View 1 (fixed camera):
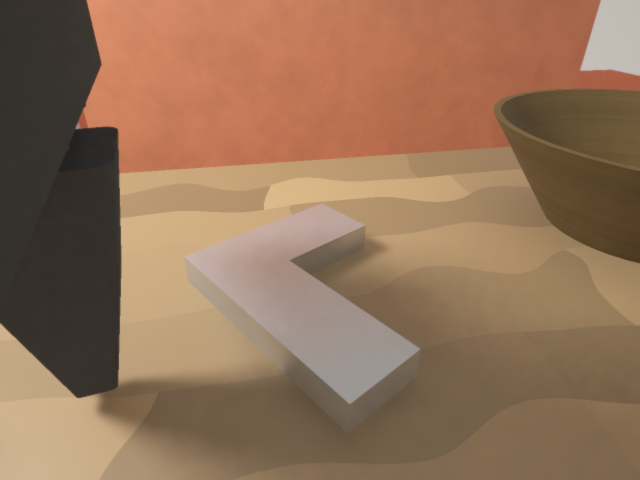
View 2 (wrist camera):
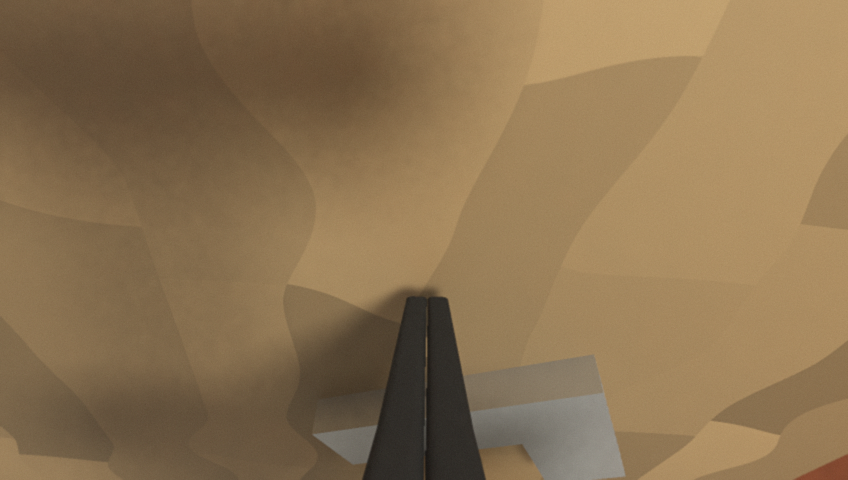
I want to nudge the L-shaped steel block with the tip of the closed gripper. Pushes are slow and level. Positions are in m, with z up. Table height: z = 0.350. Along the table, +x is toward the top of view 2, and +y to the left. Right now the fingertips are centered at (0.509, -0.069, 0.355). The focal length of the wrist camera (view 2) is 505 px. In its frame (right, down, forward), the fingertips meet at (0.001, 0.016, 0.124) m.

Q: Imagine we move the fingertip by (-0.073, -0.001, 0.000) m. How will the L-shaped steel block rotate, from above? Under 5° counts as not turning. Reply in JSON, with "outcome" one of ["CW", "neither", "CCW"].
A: {"outcome": "CCW"}

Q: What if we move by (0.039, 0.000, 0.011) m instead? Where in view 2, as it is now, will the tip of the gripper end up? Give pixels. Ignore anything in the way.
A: (427, 228)

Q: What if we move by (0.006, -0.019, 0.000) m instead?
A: (506, 291)
